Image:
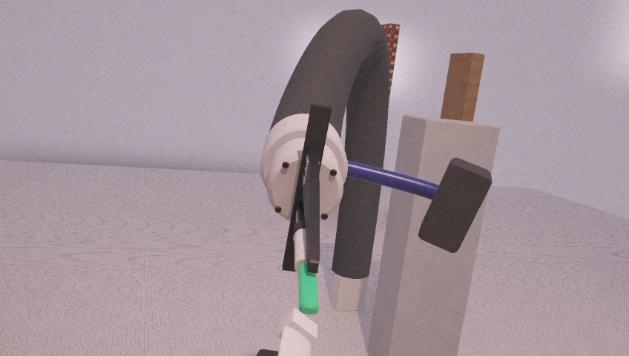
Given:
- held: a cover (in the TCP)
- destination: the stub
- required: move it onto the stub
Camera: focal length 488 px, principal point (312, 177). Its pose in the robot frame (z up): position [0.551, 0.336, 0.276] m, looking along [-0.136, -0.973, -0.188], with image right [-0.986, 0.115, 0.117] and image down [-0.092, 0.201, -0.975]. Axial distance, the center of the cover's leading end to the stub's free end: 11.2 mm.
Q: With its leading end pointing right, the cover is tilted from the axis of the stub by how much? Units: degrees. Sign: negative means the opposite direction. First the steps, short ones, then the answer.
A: Leading end at (298, 323)
10 mm back along its center line: (296, 339)
If it were straight, that would be at (299, 339)
The difference has a component of 2.3 px left
At about 2.57 px/mm, that's 2.3 / 2.57 = 0.9 mm
Its rear end leans asin(0.9 / 10) = 5° that way, so its leading end points right
So: +5
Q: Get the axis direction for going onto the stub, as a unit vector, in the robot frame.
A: [-0.07, -0.99, 0.14]
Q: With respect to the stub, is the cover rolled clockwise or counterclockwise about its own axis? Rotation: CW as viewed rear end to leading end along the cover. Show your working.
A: Across its leading end, its midline runs from (287, 314) to (310, 332)
Matched to the stub, that would run from (283, 320) to (314, 326)
So it's rolled about 31° clockwise
So: Clockwise
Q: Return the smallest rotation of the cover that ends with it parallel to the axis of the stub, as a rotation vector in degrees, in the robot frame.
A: [0, 1, 5]
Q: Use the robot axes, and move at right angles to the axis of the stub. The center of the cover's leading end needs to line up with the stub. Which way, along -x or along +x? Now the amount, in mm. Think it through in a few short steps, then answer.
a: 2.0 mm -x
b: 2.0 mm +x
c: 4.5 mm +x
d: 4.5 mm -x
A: Move right ≈ 4.3 mm, along [-0.99, 0.09, 0.14]
Move to the far side ≈ 1.7 mm, along [-0.15, -0.13, -0.98]
x: 4.3 × -0.99 + 1.7 × -0.15 = -4.5 mm
So: d
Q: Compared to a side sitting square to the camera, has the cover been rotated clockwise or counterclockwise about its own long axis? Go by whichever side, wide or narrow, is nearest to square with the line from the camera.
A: Clockwise
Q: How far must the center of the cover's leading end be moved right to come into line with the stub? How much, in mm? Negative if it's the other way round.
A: +4.3
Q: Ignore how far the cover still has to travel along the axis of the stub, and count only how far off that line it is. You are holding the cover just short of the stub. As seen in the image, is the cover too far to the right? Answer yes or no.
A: No
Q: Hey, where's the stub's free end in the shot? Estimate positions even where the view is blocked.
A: (308, 310)
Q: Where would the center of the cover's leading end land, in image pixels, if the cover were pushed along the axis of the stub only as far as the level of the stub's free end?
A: (298, 307)
